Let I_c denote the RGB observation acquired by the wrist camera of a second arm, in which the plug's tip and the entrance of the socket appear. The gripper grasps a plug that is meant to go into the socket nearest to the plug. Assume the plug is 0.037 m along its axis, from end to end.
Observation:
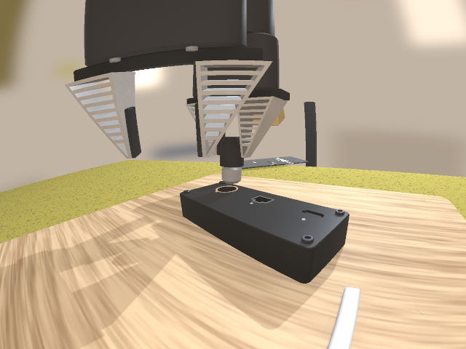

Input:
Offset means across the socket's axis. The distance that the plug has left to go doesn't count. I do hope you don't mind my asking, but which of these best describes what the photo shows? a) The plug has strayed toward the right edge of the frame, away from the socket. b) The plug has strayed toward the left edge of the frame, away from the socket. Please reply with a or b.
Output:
a
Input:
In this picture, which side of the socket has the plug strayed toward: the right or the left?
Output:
It has strayed toward the right.
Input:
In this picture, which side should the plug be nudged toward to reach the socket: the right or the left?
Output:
It should be nudged toward the left.
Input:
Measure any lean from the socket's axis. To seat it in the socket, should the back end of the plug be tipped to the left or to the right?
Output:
left
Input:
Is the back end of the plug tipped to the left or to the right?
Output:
right
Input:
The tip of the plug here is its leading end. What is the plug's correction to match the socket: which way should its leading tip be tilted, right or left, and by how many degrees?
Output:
Right, 4 degrees
